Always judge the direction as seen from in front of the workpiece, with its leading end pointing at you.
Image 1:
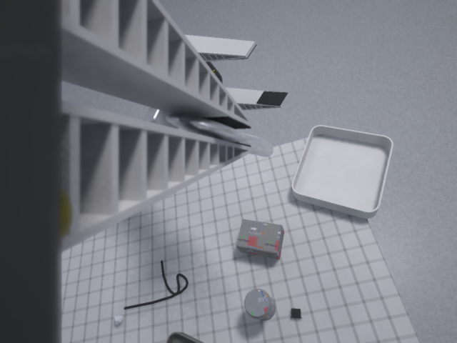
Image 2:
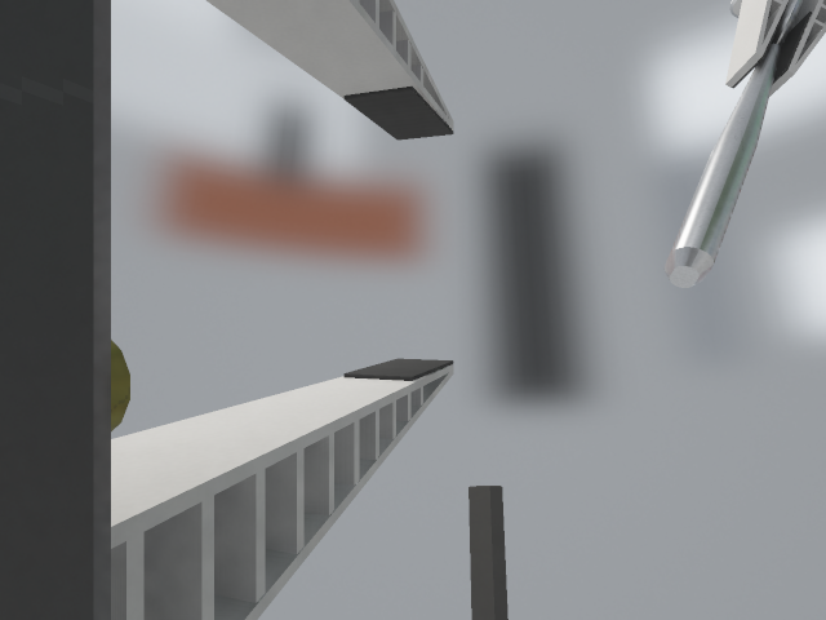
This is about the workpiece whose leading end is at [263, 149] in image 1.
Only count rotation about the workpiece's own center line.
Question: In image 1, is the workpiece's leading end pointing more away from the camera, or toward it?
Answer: Away

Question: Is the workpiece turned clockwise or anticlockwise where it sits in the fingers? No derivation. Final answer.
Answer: Anticlockwise
